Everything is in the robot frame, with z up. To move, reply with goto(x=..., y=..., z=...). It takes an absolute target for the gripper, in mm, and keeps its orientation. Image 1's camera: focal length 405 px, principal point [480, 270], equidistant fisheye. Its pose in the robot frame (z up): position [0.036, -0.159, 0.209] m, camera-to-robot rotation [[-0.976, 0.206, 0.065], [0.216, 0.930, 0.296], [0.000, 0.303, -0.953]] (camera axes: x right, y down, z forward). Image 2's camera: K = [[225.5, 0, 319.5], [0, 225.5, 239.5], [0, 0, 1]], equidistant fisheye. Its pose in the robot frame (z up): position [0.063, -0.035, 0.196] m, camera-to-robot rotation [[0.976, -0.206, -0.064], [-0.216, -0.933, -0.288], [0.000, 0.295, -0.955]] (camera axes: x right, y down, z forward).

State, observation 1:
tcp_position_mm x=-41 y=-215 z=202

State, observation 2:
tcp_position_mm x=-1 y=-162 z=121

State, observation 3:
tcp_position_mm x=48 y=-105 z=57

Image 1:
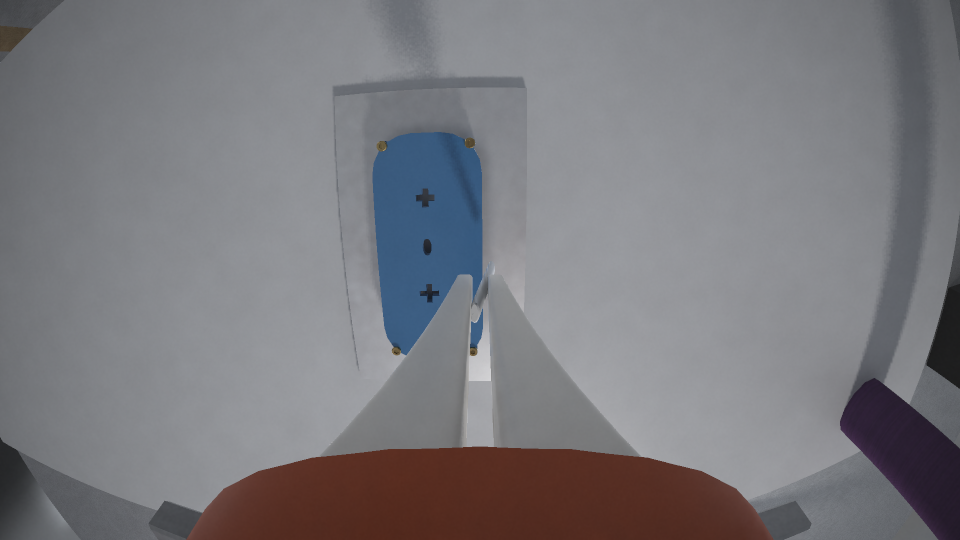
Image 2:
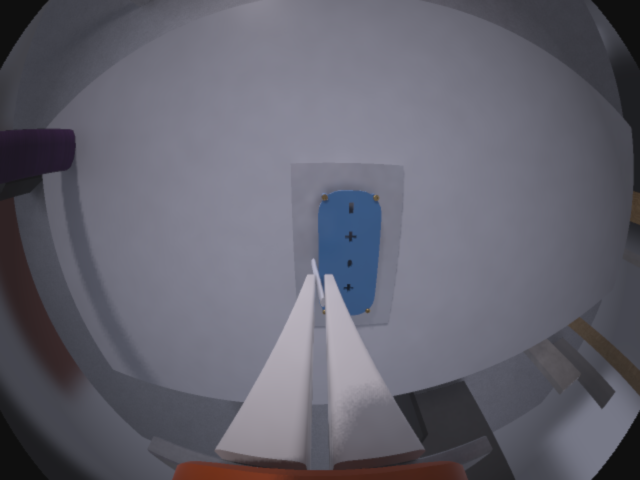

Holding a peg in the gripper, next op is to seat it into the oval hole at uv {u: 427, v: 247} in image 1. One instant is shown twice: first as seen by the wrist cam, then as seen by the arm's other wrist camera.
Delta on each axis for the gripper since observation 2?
x=49 y=57 z=-64
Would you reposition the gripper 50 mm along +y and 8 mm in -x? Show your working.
Now at x=48 y=-105 z=57
Move by x=-8 y=50 z=0
x: 48 - 8 = 40
y: -105 + 50 = -55
z: 57 + 0 = 57
=> goto(x=40, y=-55, z=57)
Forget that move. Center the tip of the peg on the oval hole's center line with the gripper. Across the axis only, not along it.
goto(x=77, y=-119, z=57)
